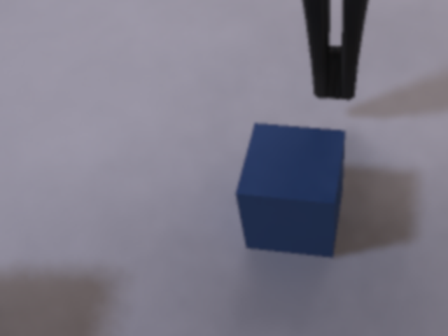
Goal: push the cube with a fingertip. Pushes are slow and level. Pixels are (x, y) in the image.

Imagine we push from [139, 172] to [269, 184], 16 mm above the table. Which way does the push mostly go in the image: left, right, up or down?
right

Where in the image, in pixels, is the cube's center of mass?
[294, 191]

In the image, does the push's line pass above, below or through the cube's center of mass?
Through it

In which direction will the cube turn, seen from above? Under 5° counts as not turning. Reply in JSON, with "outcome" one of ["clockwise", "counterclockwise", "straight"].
{"outcome": "straight"}
